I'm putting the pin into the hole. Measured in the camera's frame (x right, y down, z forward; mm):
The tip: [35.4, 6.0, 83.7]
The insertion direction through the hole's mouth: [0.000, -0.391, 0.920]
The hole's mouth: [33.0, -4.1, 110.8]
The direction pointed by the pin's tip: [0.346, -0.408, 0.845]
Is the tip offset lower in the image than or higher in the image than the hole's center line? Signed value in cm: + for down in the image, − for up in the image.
-0.1

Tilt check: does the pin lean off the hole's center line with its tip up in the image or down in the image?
up

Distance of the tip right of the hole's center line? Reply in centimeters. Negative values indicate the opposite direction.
0.2

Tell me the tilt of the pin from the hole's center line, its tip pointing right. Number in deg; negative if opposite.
20
